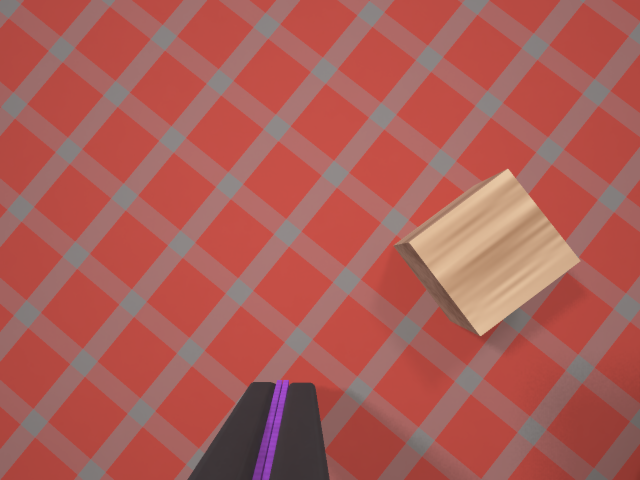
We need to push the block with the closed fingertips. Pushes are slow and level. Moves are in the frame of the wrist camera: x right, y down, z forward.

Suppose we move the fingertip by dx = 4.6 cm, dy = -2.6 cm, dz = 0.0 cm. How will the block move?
It slides, and turns counterclockwise by about 40° (seen from above).
